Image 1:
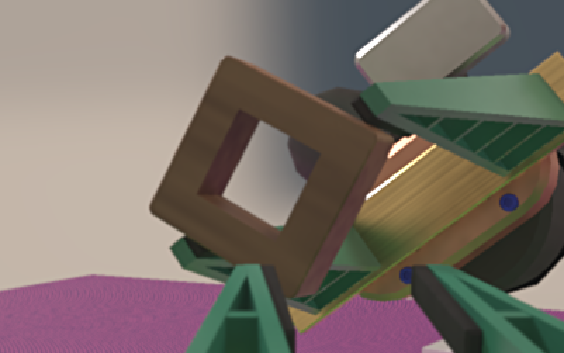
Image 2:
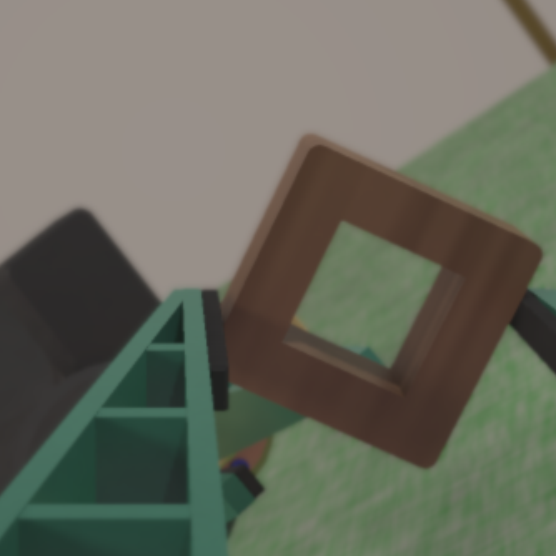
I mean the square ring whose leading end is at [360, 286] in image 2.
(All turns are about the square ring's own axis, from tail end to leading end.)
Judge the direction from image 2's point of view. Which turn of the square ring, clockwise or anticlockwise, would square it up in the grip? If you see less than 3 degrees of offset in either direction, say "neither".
Anticlockwise
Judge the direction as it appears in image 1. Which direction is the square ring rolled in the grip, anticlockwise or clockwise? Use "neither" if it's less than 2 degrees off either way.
Anticlockwise
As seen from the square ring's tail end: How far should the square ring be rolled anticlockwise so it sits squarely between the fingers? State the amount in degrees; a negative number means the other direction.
25
